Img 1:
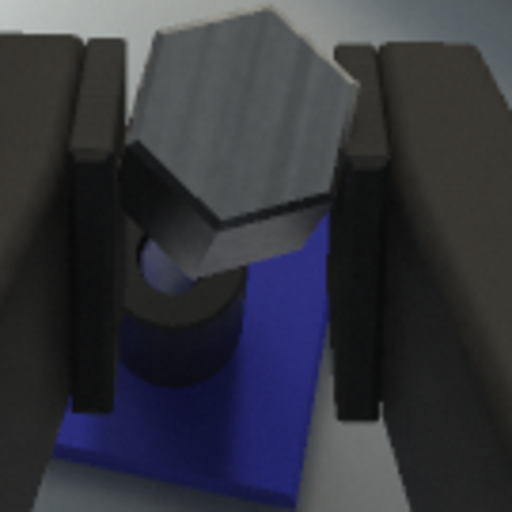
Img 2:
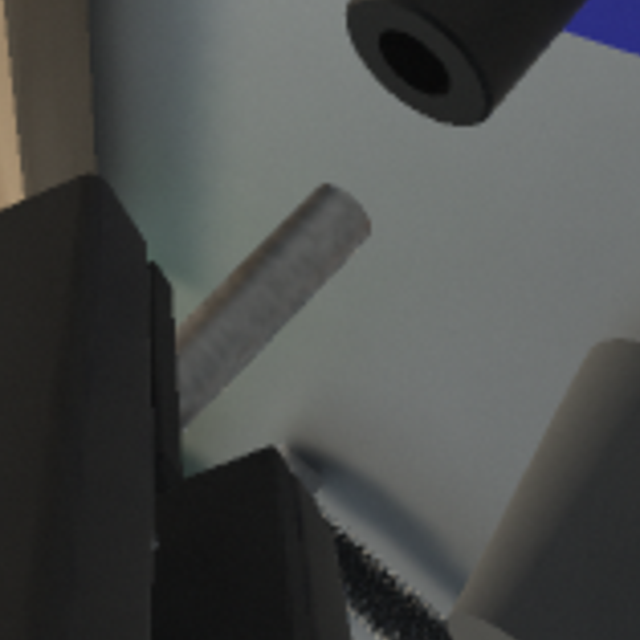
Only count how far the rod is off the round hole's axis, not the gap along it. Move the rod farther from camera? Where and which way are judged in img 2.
Yes

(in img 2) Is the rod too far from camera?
No

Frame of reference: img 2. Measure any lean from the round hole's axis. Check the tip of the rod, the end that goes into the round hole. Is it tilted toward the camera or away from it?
Away from it

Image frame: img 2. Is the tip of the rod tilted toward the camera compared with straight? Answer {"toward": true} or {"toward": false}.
{"toward": false}

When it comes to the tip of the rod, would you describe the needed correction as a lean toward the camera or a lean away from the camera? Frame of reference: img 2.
Toward

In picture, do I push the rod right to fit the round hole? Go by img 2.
No

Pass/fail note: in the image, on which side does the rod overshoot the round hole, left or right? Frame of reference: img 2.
Right

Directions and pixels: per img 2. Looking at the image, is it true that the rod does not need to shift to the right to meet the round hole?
Yes

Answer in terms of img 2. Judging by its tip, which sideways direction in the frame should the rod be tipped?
Left

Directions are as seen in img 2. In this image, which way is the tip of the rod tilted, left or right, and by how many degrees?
Right, 3 degrees

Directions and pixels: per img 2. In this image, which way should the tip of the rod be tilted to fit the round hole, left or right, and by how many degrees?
Left, 3 degrees
